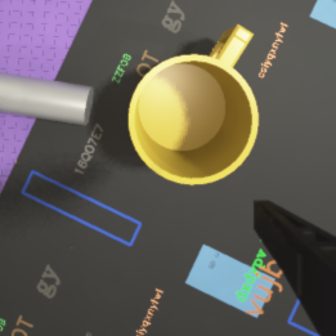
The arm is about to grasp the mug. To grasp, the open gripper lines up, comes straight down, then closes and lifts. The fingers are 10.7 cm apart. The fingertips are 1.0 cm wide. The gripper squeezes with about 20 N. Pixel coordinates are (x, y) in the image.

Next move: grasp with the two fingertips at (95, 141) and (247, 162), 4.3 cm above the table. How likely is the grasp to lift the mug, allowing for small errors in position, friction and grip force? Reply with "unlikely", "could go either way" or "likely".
could go either way
